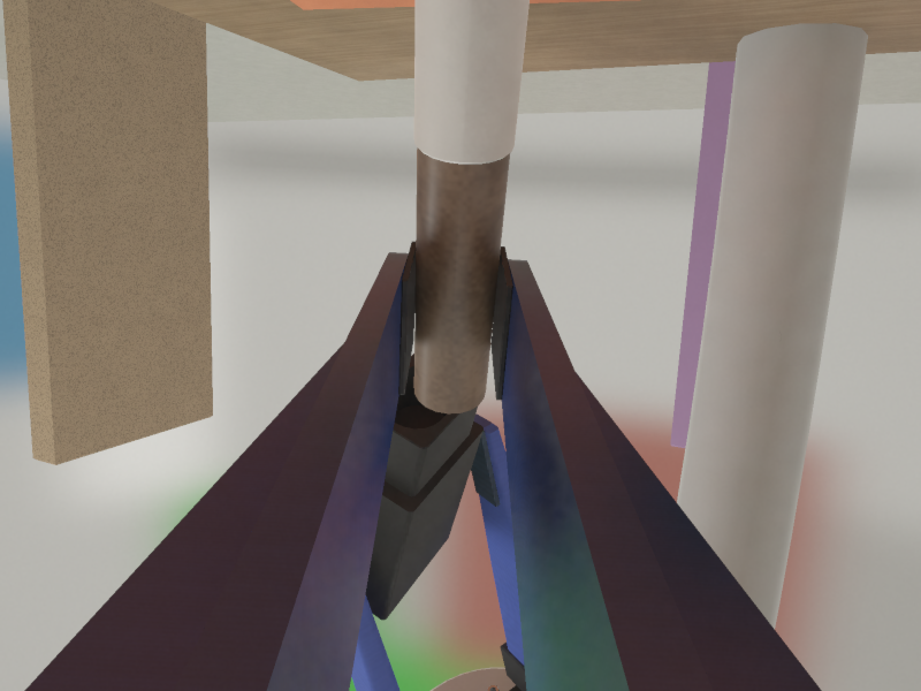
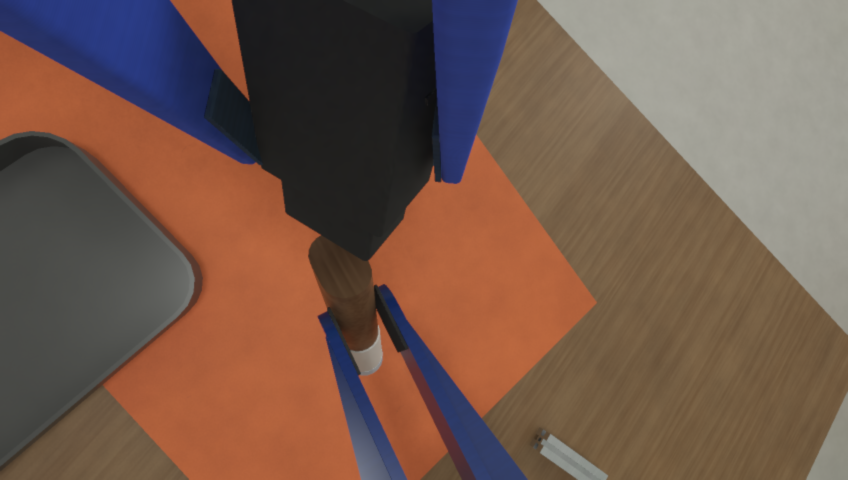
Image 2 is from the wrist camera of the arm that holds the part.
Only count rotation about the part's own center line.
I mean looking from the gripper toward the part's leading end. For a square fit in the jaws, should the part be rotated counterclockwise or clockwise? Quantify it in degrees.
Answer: counterclockwise, 23°

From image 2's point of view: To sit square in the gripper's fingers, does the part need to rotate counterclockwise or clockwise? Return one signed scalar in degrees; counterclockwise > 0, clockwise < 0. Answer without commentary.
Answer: 23

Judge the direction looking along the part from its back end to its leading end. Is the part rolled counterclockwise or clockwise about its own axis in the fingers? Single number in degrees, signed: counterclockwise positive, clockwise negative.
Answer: -23

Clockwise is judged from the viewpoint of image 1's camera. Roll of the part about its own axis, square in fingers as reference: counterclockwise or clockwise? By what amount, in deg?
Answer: counterclockwise, 23°
